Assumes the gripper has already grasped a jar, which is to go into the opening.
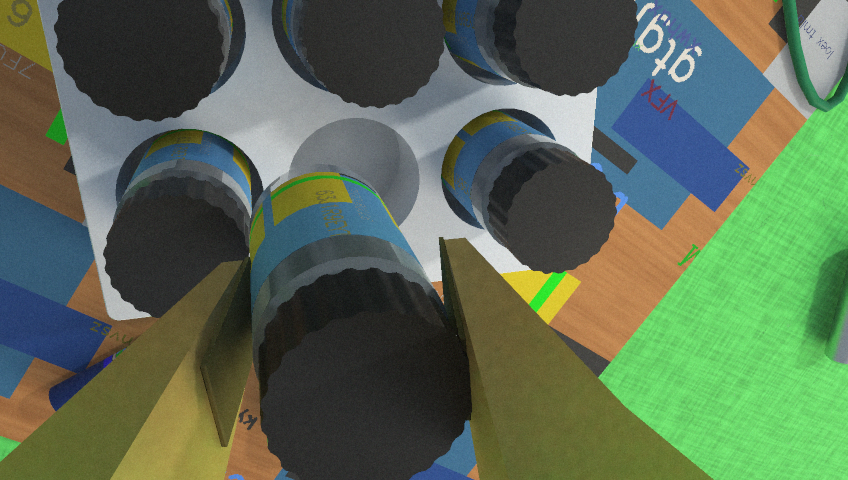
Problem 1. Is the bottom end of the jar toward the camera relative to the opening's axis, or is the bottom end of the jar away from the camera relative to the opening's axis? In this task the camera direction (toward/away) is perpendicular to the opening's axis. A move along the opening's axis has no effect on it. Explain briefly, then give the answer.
Leading end at (319, 227), opening at (355, 184)
Gap along the axis ≈ 33.8 mm
Pushed straight in, it lands at (305, 179)
Its miss has a component of 22.4 px toward the camera
Scale that way ≈ 3.74 px/mm
Offset = 22.4 / 3.74 = 6.0 mm
So: toward
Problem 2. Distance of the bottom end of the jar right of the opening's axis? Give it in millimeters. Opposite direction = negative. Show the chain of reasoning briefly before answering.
Leading end at (319, 227), opening at (355, 184)
Gap along the axis ≈ 33.8 mm
Pushed straight in, it lands at (305, 179)
Its miss has a component of 44.6 px left
Scale that way ≈ 3.92 px/mm
Offset = 44.6 / 3.92 = 11.4 mm
So: -11.4
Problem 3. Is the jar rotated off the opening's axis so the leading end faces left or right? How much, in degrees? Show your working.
Leading end at (319, 227)
50 mm back along its center line: (356, 354)
If it were straight, that would be at (356, 354)
The difference has a component of 0.0 px left
At about 7.26 px/mm, that's 0.0 / 7.26 = 0.0 mm
Its rear end leans asin(0.0 / 50) = 0° that way
So: 0°
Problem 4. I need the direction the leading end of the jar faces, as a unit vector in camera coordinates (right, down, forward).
[-0.25, -0.37, 0.89]
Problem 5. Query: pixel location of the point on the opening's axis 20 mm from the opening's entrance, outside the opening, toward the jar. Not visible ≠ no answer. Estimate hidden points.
(368, 209)
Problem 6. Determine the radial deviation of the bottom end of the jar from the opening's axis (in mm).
12.9 mm
